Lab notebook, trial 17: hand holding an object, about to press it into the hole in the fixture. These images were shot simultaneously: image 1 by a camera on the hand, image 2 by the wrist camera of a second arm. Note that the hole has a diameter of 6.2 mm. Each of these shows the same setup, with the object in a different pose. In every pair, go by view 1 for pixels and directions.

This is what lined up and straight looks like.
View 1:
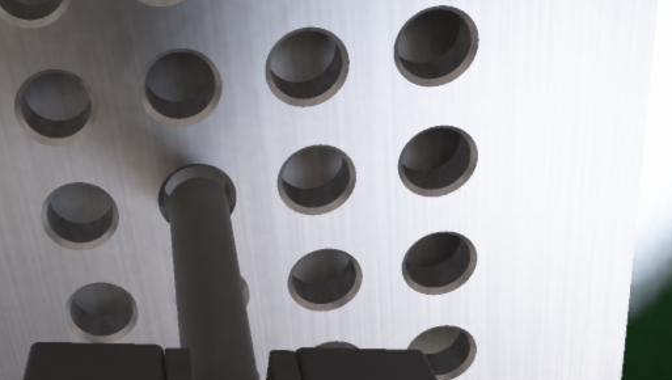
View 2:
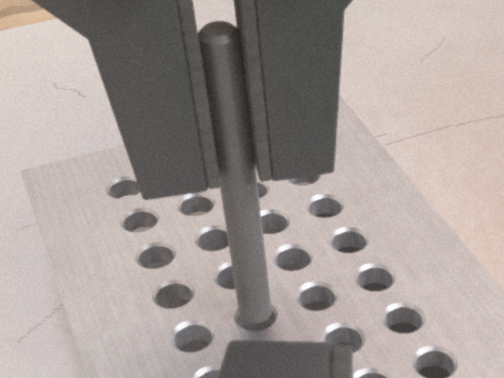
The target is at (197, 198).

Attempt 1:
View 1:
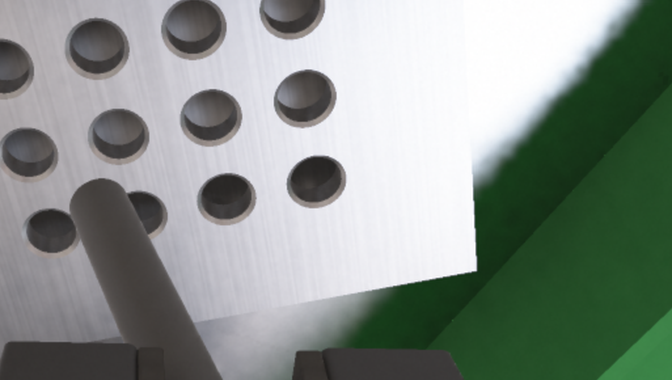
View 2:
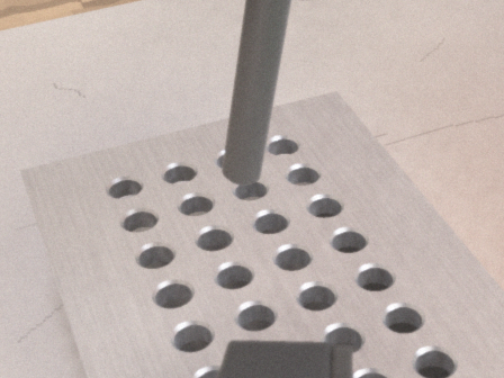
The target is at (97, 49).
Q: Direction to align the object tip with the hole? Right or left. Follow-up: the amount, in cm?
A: left, 0.04 cm
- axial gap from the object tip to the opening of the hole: 3.01 cm

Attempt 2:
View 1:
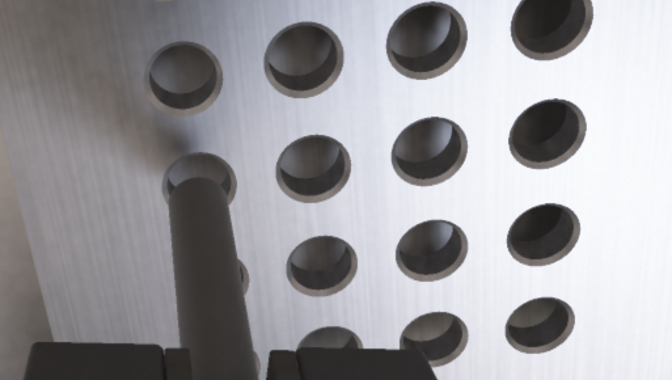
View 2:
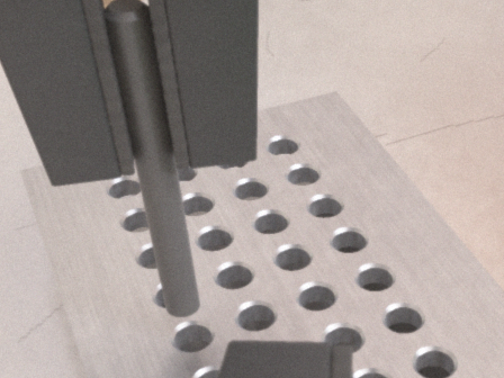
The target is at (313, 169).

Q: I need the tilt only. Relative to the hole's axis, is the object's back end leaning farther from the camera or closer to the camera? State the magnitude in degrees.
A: farther, 1.0°

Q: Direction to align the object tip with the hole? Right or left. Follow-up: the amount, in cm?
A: right, 1.11 cm
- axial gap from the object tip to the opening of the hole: 0.52 cm

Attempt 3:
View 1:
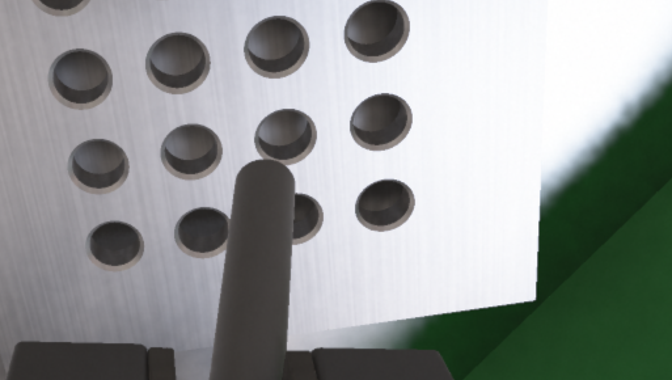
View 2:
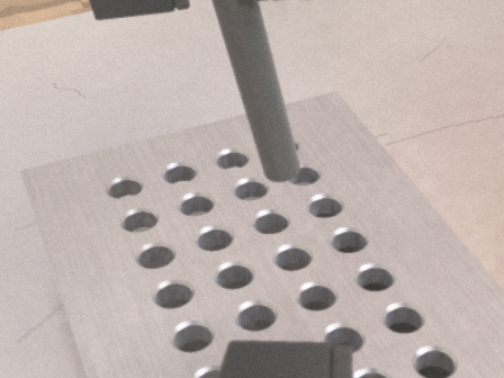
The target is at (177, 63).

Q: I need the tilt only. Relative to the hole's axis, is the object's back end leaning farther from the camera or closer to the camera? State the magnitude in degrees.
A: farther, 2.3°

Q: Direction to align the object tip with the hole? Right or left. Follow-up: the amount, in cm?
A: left, 0.65 cm
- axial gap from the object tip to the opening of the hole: 2.77 cm

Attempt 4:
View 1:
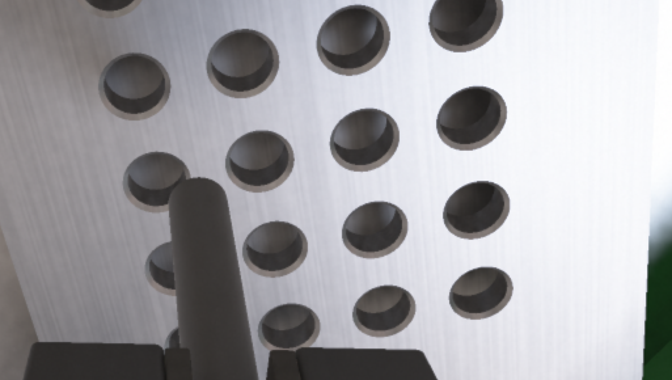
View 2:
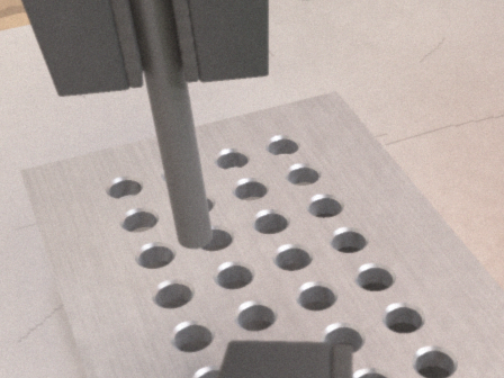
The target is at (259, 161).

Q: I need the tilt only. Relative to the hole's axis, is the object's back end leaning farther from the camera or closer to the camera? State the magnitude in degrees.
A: 0.0°

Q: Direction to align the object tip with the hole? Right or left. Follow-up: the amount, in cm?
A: right, 0.66 cm
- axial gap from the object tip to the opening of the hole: 1.47 cm
